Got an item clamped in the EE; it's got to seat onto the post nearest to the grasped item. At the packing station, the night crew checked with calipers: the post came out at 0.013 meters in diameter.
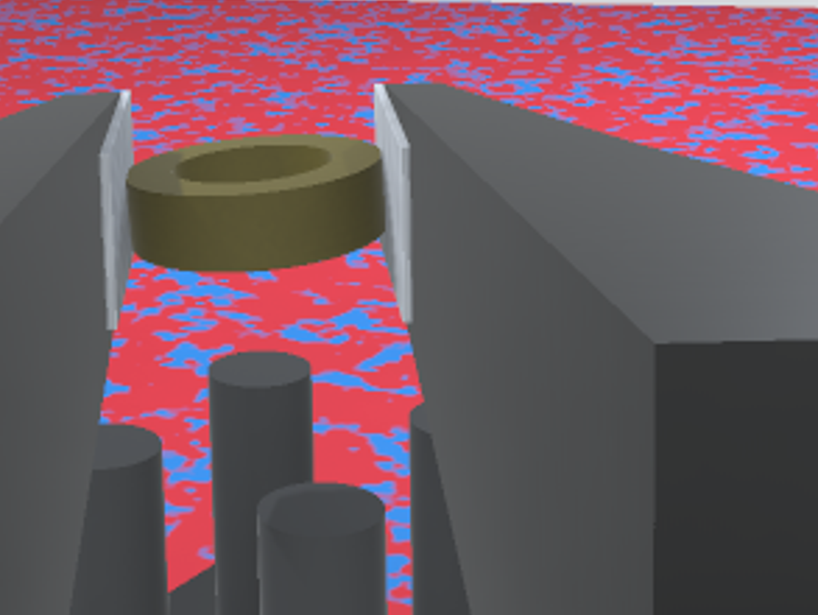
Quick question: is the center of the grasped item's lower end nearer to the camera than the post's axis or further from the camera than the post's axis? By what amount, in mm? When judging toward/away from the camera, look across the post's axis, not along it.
Further, 0.4 mm
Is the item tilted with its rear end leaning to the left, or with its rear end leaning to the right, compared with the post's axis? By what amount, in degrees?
Left, 4°
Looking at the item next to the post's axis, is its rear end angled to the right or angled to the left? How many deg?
Left, 4°
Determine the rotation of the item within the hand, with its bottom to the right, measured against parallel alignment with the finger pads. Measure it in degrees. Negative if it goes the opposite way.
4
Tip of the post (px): (320, 508)
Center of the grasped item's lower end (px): (259, 236)
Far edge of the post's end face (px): (319, 482)
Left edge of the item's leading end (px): (132, 246)
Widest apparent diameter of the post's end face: 128 px
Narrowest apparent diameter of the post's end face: 55 px
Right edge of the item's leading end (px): (387, 225)
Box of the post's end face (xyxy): [256, 482, 385, 537]
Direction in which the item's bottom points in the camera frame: [0.10, 0.99, 0.14]
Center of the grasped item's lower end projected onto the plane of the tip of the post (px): (267, 507)
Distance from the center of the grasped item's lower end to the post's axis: 5.4 mm
